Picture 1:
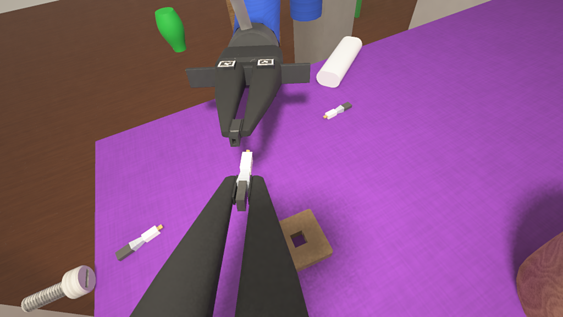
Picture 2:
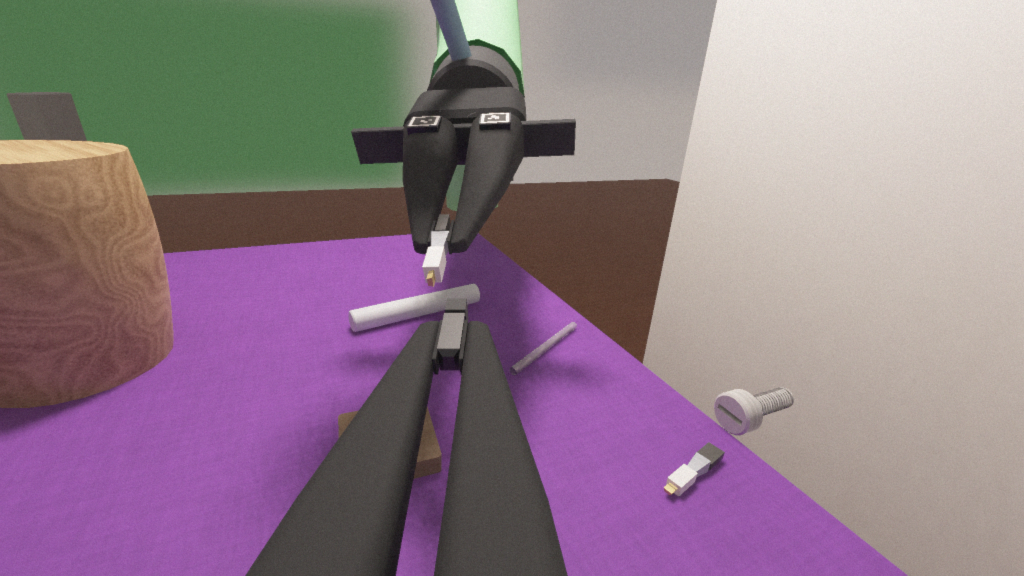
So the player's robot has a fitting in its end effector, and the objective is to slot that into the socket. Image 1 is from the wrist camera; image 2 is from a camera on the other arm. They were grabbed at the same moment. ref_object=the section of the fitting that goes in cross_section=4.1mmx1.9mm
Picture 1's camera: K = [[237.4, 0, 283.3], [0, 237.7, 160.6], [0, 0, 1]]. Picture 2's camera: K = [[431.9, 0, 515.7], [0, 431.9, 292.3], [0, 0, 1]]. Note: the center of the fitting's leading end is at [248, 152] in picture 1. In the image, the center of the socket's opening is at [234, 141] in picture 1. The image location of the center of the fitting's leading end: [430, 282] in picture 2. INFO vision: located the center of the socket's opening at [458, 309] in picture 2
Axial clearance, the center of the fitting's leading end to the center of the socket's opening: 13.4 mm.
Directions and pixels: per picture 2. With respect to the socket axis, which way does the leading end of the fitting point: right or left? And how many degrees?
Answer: 0°
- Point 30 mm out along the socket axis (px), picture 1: [227, 171]
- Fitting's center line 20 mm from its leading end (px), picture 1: [245, 173]
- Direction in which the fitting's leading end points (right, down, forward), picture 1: [-0.03, -0.64, 0.77]
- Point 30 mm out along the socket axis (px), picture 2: [466, 258]
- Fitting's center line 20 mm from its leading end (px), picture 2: [438, 251]
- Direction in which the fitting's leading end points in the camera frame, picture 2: [0.00, 0.60, -0.80]
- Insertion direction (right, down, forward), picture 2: [0.00, 0.60, -0.80]
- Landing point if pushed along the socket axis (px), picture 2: [423, 306]
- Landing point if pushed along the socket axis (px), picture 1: [250, 139]
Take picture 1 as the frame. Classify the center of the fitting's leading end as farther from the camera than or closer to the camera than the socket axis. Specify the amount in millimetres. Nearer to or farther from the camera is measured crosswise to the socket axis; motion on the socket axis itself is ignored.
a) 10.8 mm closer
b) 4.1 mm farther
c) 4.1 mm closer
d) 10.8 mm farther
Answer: c
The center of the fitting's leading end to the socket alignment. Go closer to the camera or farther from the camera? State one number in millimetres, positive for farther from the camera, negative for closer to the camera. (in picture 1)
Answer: 4.1
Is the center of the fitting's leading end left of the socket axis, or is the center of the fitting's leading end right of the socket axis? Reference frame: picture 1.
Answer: Right
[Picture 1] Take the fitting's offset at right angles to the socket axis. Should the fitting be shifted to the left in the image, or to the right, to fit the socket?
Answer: It should be shifted to the left.
